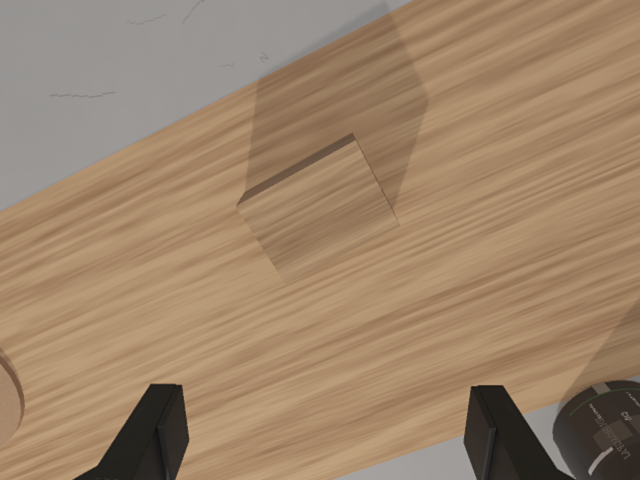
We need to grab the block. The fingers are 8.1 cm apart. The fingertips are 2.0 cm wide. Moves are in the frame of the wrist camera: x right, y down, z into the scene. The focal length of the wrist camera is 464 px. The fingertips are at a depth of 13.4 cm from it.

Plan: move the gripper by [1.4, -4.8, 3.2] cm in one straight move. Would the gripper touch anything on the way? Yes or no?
No

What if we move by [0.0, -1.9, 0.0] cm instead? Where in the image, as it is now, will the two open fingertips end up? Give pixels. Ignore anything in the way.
[186, 347] and [466, 348]

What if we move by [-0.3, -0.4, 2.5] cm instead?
[197, 373] and [433, 375]

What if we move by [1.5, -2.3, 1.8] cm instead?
[247, 322] and [494, 322]

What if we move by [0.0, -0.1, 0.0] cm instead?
[186, 408] and [466, 410]
